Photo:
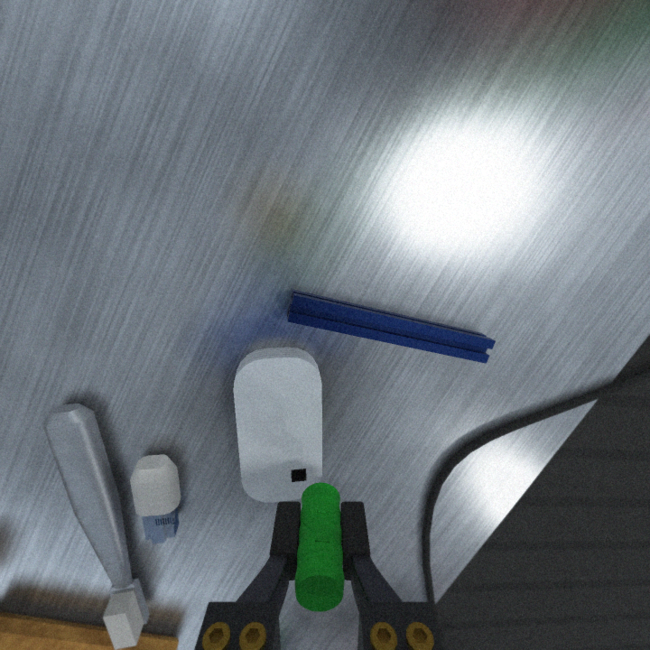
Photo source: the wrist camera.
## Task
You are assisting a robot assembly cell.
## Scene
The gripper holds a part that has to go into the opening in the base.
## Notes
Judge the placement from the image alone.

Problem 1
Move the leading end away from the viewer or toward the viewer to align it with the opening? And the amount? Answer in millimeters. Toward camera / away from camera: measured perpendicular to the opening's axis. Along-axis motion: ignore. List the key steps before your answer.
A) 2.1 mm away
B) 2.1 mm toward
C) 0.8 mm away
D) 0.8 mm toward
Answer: Leading end at (321, 482), opening at (298, 475)
Gap along the axis ≈ 8.3 mm
Pushed straight in, it lands at (318, 467)
Its miss has a component of 4.2 px toward the viewer
Scale that way ≈ 1.96 px/mm
Offset = 4.2 / 1.96 = 2.1 mm
=> A
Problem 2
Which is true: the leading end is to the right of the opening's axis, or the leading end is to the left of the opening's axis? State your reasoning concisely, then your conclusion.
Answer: Leading end at (321, 482), opening at (298, 475)
Gap along the axis ≈ 8.3 mm
Pushed straight in, it lands at (318, 467)
Its miss has a component of 20.6 px to the right
Scale that way ≈ 2.41 px/mm
Offset = 20.6 / 2.41 = 8.5 mm
=> Right
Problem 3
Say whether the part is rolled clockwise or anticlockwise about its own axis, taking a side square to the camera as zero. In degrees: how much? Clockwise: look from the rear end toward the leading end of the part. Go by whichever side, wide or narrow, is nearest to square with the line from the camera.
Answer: Clockwise, 5°
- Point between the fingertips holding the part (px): (320, 514)
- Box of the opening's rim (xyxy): [291, 468, 306, 482]
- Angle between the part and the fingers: 0°
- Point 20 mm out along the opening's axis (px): (302, 515)
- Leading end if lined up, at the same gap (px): (300, 490)
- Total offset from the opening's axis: 8.8 mm
